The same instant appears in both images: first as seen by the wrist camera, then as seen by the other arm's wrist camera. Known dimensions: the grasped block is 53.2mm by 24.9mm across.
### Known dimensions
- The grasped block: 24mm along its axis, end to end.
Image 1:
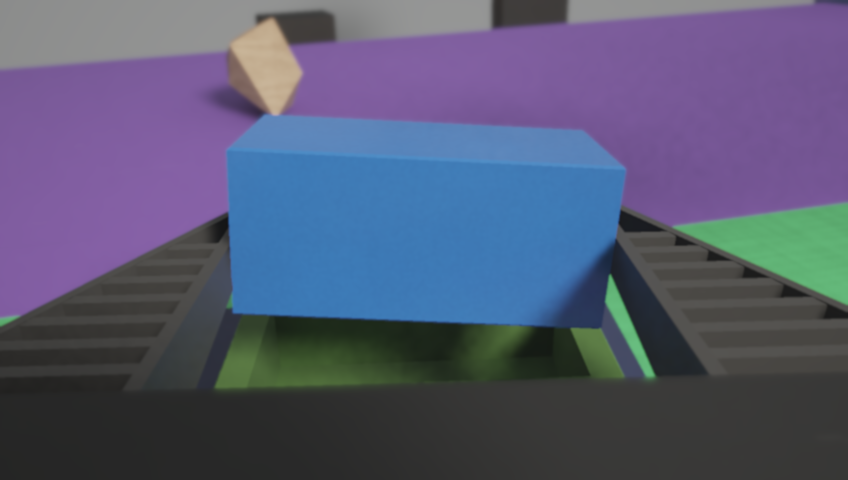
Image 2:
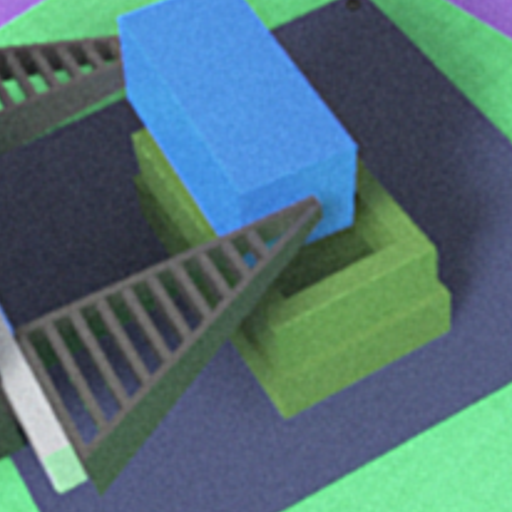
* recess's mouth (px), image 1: [417, 337]
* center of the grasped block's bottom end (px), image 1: [418, 287]
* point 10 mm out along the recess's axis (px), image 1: [415, 288]
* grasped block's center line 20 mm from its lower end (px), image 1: [424, 166]
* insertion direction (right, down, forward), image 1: [0.02, 0.91, 0.41]
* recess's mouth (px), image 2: [276, 187]
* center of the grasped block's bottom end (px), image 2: [236, 159]
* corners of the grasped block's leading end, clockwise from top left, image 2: [128, 98], [230, 59], [351, 224], [242, 272]
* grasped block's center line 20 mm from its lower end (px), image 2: [233, 93]
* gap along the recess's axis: 1.44 cm
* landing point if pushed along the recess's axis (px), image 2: [244, 204]
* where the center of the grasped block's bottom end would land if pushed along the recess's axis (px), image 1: [420, 363]
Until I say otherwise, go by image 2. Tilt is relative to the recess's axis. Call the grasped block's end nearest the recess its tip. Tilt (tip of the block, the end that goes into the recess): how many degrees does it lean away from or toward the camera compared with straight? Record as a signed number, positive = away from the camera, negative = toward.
2.7°
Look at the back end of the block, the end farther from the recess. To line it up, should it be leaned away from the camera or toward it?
Away
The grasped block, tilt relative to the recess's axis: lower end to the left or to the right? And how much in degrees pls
left, 5.3 degrees
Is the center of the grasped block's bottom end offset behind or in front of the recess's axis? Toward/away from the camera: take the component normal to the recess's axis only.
in front
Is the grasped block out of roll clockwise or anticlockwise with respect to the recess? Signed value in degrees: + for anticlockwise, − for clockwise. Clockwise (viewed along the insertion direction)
-1.3
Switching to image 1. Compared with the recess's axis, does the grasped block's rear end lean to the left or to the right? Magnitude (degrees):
right, 4.5 degrees
